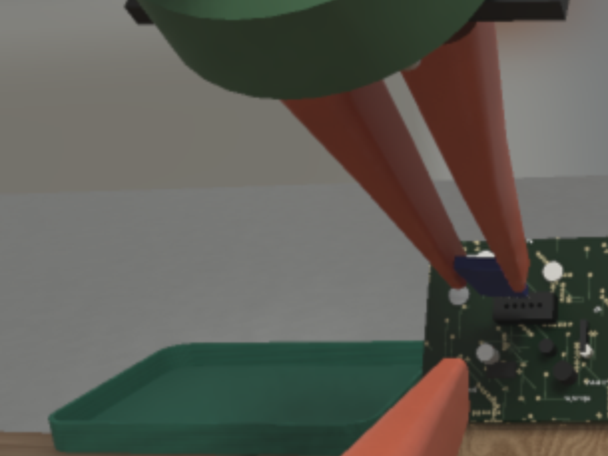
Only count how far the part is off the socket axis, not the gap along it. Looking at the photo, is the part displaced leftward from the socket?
Yes
